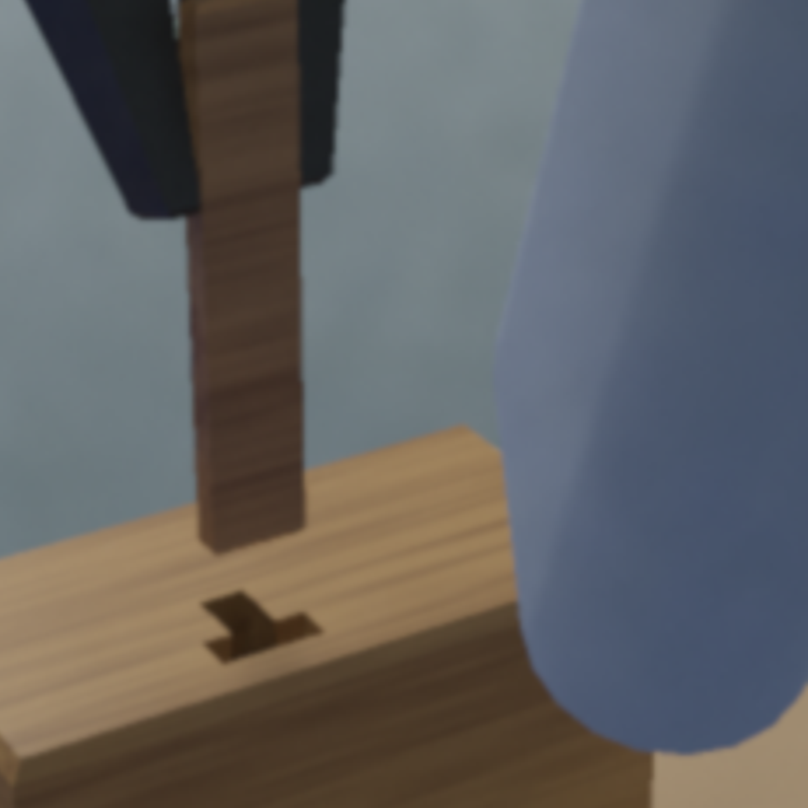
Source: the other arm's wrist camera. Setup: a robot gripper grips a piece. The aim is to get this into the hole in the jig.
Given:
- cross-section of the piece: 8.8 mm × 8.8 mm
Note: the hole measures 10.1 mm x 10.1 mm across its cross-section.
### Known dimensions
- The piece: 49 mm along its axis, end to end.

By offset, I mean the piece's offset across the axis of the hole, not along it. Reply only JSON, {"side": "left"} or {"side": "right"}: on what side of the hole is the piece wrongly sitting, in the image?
{"side": "left"}
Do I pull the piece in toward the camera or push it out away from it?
Pull it in toward the camera, 1 mm.
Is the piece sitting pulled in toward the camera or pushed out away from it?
Pushed out away from the camera, 1 mm.
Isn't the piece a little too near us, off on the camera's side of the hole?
No
